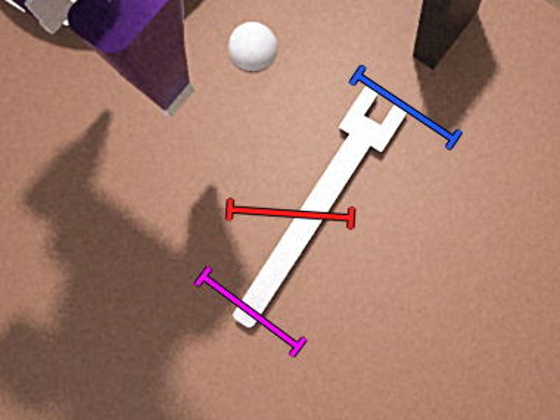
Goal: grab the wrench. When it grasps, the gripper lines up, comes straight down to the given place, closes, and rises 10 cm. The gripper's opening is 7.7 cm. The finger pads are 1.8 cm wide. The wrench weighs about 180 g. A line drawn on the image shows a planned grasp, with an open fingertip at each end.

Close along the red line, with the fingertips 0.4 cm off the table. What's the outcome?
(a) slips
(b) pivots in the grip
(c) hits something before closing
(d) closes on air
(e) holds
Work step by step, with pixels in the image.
Open fingertips: (229, 209) and (351, 218)
Way in: clear.
The fingers overlap it by 0.5 cm from their tips.
Width at the pads: 2.5 cm
Once gripped, the pads press on it head-on.
Weight: about 180 g
Center of mass: (323, 198), 1.3 cm horizontally from the middle of where it's gripped
The pads can hold that.
Answer: e
